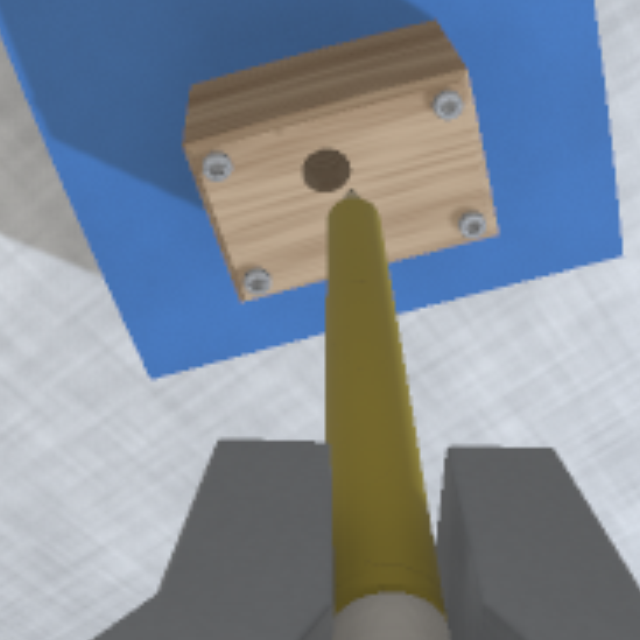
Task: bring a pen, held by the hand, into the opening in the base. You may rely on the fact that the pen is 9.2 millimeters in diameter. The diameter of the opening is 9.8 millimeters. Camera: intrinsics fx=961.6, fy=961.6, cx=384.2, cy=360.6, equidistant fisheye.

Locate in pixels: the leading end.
[351, 190]
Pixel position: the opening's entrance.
[326, 171]
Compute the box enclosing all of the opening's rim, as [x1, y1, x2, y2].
[301, 148, 350, 193]
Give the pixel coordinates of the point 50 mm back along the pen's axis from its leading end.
[358, 287]
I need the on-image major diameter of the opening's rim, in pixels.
49 px
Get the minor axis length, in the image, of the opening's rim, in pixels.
44 px
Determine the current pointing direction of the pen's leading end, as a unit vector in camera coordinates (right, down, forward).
[-0.05, -0.43, 0.90]
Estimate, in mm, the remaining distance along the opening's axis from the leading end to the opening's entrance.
10.1 mm
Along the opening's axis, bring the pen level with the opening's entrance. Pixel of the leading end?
[345, 168]
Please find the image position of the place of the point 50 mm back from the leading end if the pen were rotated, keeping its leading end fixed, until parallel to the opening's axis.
[386, 344]
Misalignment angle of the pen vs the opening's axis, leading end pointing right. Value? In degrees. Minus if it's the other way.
3
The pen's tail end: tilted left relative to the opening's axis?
Yes
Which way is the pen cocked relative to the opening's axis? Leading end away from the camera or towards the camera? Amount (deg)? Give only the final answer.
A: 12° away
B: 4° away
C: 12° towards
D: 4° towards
A
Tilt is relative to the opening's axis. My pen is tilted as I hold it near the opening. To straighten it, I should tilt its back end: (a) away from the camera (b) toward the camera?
a
